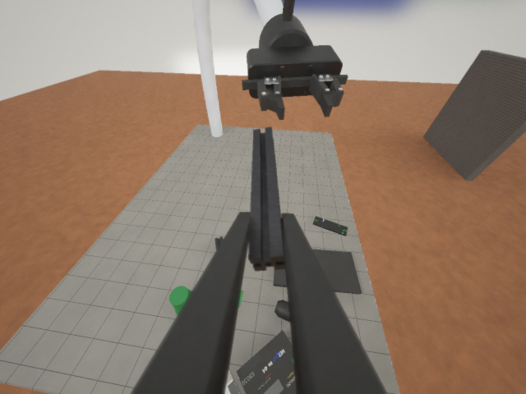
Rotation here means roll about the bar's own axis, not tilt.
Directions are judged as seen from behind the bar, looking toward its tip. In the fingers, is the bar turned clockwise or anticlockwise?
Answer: Anticlockwise
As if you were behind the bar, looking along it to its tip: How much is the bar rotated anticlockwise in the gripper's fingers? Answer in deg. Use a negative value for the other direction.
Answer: +10
